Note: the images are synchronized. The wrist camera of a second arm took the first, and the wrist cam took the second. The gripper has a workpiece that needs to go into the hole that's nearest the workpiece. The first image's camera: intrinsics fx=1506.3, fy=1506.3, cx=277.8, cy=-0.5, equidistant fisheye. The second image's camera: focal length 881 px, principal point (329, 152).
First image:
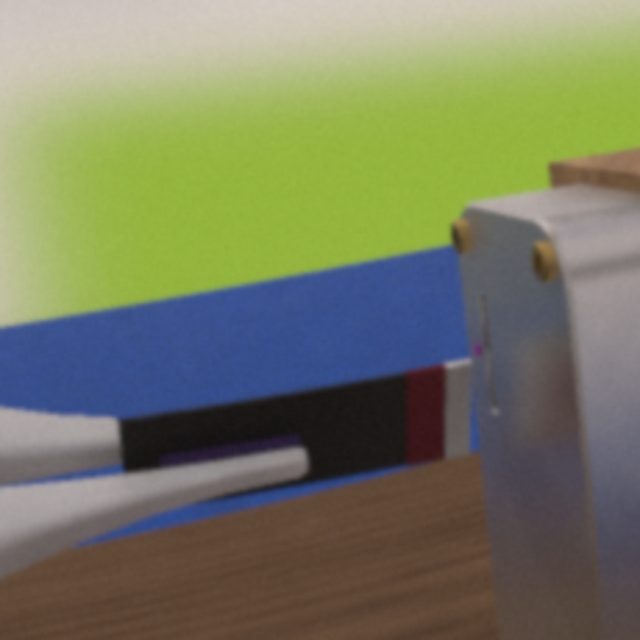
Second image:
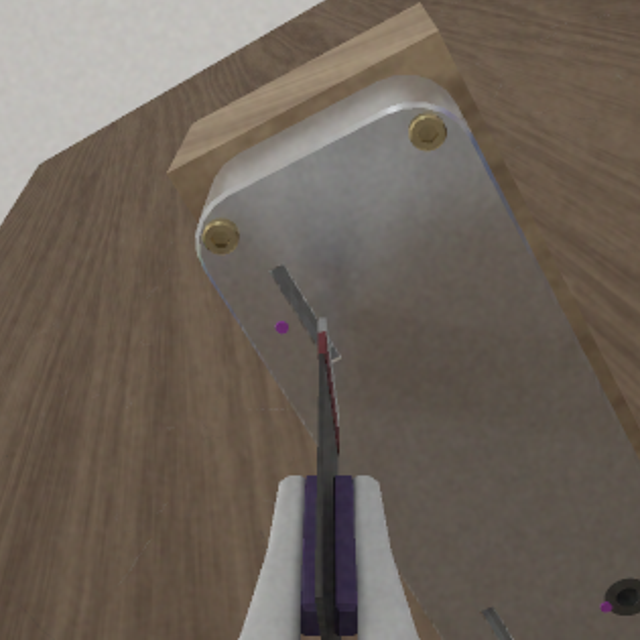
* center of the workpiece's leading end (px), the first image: (469, 407)
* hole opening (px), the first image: (488, 354)
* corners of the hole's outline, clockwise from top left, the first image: (479, 295), (484, 297), (496, 412), (492, 409)
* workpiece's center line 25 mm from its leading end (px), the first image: (307, 437)
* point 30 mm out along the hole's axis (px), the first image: (293, 389)
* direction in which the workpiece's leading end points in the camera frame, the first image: [0.97, -0.11, 0.21]
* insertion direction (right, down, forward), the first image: [0.97, -0.11, 0.21]
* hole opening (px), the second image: (305, 315)
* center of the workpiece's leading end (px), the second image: (328, 367)
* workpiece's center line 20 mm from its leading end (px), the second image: (328, 451)
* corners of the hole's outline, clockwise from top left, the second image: (271, 271), (283, 265), (339, 357), (327, 363)
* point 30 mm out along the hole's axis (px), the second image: (299, 437)
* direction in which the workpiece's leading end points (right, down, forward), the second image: [0.00, -0.31, 0.95]
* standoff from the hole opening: 3.8 mm
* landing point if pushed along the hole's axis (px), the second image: (328, 354)
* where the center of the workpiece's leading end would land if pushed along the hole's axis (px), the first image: (493, 402)
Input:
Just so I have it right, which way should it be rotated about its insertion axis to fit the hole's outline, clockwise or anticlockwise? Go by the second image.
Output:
Anticlockwise
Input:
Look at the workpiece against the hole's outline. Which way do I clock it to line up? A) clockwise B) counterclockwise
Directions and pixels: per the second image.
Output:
B
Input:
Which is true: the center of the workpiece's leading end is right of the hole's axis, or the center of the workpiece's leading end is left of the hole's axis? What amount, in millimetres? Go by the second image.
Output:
3.7 mm right
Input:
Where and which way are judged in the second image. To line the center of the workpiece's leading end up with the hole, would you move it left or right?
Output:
left
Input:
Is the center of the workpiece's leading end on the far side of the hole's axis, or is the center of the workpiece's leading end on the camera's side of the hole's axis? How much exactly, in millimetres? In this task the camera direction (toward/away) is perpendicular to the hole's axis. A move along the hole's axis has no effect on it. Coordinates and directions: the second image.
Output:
6.7 mm to the far side
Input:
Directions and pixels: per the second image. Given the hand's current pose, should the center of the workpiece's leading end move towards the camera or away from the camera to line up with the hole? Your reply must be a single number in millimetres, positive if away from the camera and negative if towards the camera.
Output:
-6.7
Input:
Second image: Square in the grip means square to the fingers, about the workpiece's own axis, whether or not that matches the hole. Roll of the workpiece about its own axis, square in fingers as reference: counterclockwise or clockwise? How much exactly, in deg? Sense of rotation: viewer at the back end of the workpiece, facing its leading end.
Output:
7 degrees counterclockwise
